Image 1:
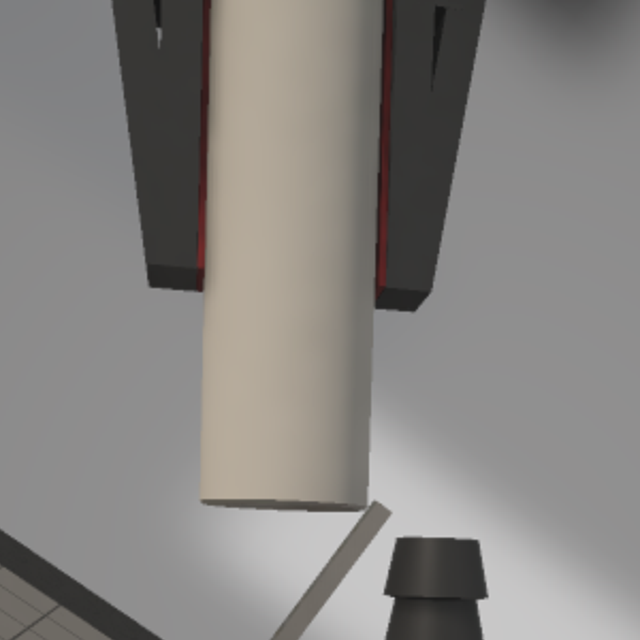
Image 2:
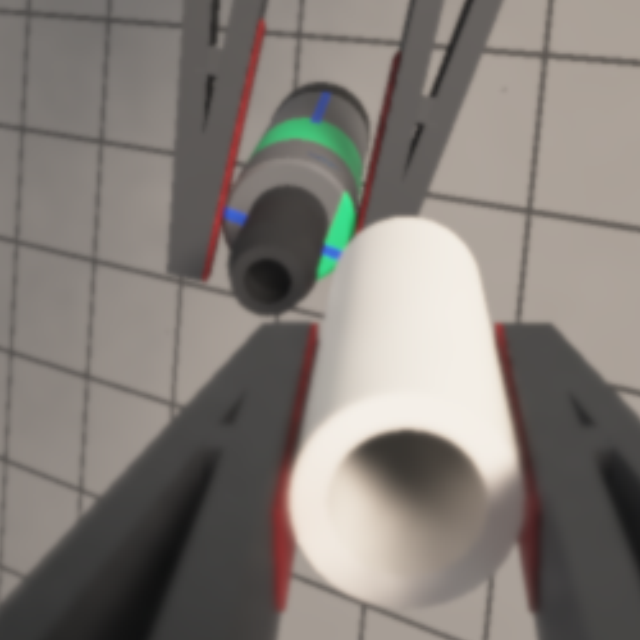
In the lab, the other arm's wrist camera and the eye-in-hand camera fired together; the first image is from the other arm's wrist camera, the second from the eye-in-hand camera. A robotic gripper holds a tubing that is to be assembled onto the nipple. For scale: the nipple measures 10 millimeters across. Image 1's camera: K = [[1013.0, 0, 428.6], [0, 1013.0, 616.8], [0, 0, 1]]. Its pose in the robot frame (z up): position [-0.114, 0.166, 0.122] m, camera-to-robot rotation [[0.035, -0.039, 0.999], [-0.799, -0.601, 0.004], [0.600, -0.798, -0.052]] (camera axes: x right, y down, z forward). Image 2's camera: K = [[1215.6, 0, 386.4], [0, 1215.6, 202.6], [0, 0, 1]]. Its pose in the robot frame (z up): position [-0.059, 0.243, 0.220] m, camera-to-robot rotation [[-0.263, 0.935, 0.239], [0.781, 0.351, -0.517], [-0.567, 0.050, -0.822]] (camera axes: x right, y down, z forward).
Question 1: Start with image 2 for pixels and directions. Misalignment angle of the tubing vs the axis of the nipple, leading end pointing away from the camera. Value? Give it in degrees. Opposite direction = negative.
+1
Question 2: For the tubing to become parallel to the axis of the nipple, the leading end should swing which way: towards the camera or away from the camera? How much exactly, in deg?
1° towards
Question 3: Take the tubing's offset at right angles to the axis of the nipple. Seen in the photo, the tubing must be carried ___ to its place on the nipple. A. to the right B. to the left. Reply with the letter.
B
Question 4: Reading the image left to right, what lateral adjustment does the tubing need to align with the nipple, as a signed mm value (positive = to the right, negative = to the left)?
-14.2 mm
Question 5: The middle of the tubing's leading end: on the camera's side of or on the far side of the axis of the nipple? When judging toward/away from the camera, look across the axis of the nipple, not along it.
Camera's side
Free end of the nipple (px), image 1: (437, 539)
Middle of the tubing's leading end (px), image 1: (284, 507)
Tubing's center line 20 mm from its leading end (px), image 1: (290, 283)
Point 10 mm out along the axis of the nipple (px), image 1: (440, 432)
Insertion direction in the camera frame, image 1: [-0.03, 1.00, 0.04]
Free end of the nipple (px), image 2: (267, 281)
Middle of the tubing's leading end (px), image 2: (406, 288)
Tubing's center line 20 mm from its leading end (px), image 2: (406, 356)
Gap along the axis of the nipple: 2.3 mm
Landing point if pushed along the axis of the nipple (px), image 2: (405, 281)
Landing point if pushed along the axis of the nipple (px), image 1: (284, 532)
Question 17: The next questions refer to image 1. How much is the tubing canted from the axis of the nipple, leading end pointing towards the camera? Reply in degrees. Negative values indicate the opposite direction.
-1
